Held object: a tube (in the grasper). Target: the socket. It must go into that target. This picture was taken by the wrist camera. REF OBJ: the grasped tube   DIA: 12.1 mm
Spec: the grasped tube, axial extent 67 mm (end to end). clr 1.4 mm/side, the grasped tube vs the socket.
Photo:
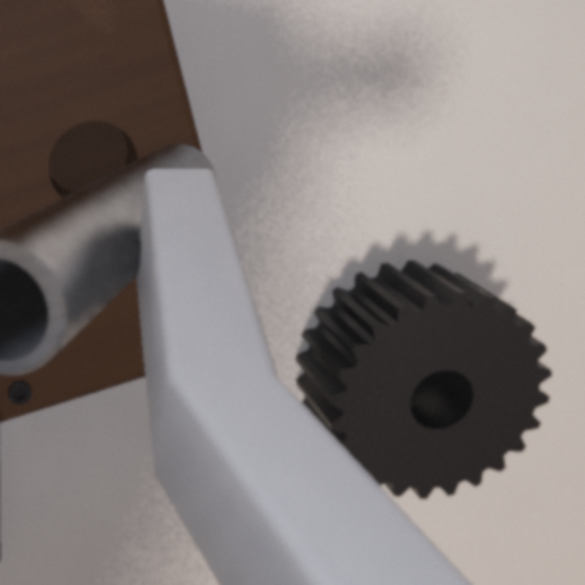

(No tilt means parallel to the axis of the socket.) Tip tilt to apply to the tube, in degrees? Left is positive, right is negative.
+26°
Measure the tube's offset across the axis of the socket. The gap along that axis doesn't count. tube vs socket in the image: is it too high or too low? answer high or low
low
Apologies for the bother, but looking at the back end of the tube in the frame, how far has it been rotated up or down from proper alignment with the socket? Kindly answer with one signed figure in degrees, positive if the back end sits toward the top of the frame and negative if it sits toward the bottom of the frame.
+3°
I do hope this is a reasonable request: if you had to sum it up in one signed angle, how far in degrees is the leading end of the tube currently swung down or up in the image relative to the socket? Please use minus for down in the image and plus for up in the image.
-3°
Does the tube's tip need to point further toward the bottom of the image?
No
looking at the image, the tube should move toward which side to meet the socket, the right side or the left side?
the left side
